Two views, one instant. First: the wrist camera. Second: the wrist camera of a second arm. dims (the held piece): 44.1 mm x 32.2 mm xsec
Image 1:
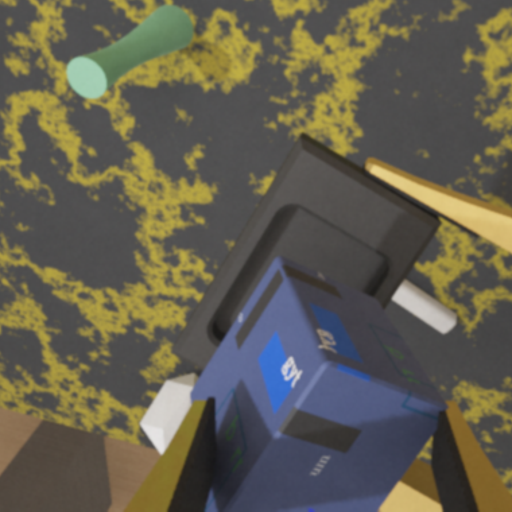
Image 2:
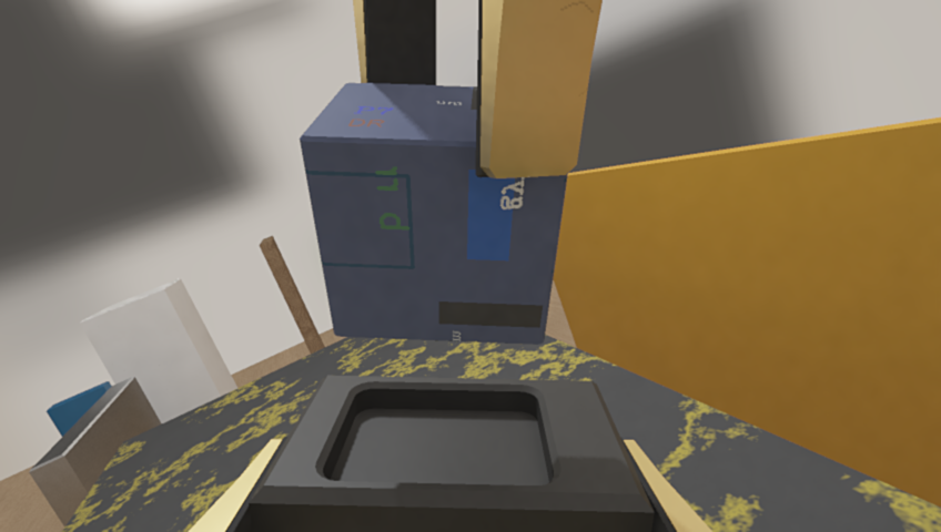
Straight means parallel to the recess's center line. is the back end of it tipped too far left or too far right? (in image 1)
right

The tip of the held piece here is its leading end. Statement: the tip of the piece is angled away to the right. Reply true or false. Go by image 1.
false

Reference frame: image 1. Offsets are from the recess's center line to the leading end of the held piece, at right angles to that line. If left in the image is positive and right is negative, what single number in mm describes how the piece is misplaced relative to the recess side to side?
+2.4 mm

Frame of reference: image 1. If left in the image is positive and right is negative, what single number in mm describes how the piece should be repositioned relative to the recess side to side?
-2.4 mm

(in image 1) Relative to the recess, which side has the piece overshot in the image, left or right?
Left

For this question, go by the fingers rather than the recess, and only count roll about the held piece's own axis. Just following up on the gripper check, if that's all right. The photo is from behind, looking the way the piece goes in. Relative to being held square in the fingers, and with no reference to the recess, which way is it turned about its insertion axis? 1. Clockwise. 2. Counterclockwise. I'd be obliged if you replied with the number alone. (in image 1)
1

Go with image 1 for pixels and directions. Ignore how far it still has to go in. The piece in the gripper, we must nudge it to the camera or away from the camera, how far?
Away from the camera, 1.2 mm.

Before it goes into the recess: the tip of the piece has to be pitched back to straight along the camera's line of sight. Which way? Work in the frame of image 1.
Away from the lens
